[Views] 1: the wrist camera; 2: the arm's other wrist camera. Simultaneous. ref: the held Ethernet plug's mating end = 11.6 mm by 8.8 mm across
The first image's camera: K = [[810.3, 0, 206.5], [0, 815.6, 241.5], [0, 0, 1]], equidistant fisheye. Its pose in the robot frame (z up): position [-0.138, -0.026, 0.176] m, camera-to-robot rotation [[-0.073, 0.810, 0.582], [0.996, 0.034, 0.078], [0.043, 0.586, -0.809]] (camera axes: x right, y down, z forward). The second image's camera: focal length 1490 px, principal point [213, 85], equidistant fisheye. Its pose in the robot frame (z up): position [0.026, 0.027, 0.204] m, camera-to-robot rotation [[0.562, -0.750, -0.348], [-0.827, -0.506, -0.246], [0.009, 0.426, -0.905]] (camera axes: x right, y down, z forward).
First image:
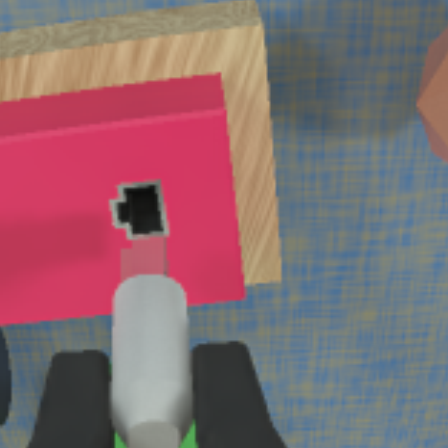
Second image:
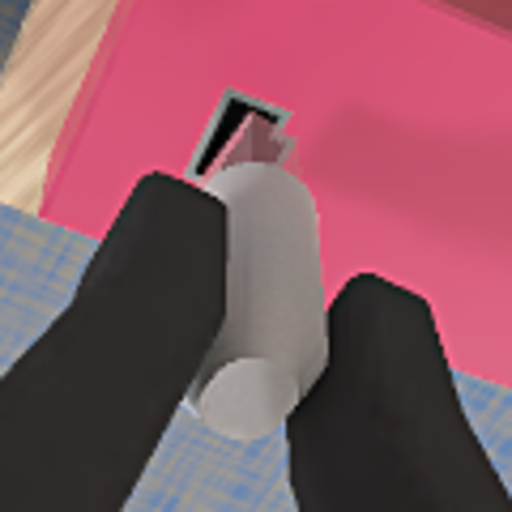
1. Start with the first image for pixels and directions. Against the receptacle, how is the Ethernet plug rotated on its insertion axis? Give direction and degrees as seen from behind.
Clockwise 10°

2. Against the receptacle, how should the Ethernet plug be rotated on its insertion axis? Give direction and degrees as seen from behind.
Anticlockwise 10°
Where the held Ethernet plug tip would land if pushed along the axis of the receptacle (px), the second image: [244, 117]
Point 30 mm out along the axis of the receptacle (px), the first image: [140, 304]
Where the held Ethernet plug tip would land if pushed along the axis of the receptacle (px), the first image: [149, 225]
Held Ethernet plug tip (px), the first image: [148, 257]
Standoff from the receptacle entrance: 11.3 mm
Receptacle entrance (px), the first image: [143, 210]

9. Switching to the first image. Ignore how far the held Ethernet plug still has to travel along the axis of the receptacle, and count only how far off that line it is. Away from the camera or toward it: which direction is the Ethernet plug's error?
Away from the camera.
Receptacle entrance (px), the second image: [236, 144]
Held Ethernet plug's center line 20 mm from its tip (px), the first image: [150, 324]
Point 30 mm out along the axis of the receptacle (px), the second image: [242, 270]

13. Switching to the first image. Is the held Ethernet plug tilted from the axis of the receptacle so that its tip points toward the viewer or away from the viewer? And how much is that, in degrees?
0°

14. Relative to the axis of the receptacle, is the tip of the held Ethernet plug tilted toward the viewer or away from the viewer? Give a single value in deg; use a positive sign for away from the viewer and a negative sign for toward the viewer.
0
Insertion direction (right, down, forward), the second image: [-0.01, -0.43, 0.90]

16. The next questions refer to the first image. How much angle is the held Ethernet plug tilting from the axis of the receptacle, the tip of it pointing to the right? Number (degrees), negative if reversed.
-2
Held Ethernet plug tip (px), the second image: [247, 160]
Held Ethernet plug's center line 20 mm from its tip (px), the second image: [247, 245]
